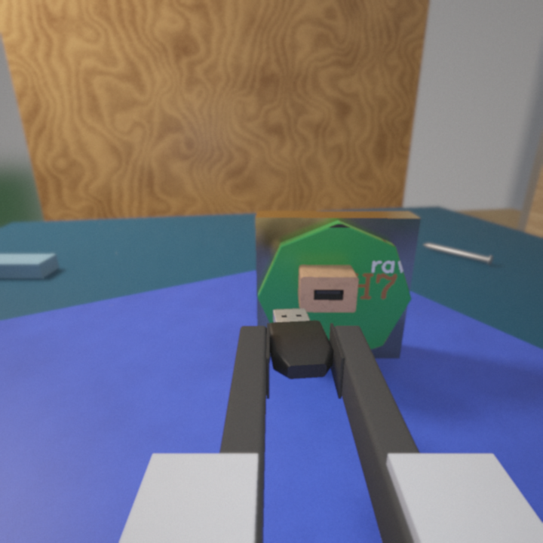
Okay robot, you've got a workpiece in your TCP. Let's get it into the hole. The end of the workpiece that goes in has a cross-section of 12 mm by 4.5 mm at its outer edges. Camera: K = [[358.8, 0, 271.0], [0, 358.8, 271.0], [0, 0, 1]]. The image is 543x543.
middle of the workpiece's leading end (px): x=289, y=314
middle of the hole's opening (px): x=328, y=294
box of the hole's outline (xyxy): [313, 289, 344, 300]
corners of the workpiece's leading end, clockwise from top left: x=273, y=309, x=305, y=308, x=304, y=318, x=273, y=320
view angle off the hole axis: 25.8°
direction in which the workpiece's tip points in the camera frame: [-0.10, -0.35, 0.93]
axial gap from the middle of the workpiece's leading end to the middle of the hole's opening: 16.6 mm
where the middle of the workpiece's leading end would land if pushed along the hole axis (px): x=288, y=295
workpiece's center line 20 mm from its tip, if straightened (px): x=290, y=343
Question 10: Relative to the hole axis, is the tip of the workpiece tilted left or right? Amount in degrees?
6.8° left
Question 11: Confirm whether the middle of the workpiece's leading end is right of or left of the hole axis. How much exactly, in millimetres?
16.6 mm left
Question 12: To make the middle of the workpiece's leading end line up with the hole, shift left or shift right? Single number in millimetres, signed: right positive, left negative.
16.6
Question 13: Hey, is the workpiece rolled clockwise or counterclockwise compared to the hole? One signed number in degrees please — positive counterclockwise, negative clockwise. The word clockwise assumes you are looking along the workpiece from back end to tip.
0.0
